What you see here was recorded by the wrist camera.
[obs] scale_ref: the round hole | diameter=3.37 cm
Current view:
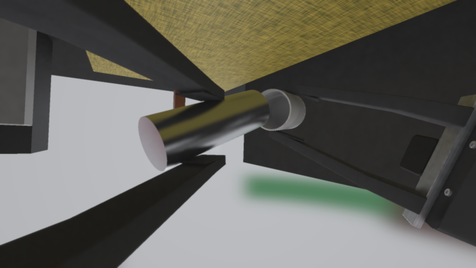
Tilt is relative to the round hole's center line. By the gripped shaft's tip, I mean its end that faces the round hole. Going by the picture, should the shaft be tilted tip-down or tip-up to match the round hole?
tip-down

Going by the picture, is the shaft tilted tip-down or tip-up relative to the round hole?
tip-up

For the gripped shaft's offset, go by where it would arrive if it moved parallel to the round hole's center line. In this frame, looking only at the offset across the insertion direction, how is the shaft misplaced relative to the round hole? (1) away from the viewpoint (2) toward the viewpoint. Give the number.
1

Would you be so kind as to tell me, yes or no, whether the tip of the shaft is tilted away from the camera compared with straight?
No
